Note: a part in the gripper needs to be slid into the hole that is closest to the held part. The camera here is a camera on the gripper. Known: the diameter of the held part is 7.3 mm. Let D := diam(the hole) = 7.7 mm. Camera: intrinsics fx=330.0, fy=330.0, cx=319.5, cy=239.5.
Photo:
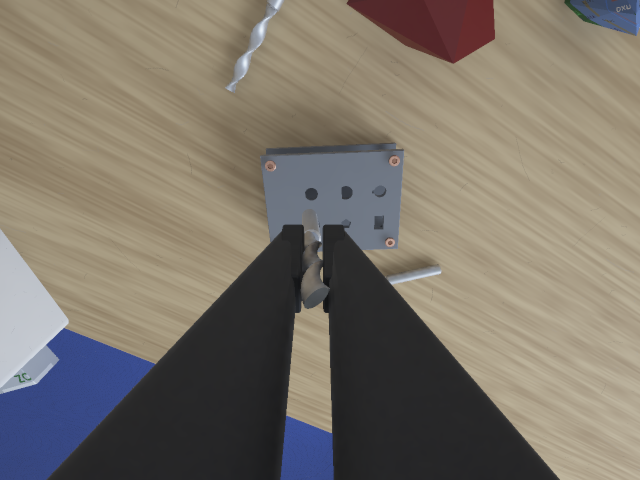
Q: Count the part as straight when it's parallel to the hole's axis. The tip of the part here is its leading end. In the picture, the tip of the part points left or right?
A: left

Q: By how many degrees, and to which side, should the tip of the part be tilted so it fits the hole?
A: 2° to the right

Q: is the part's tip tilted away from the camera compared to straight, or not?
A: yes

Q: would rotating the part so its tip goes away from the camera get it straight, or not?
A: no
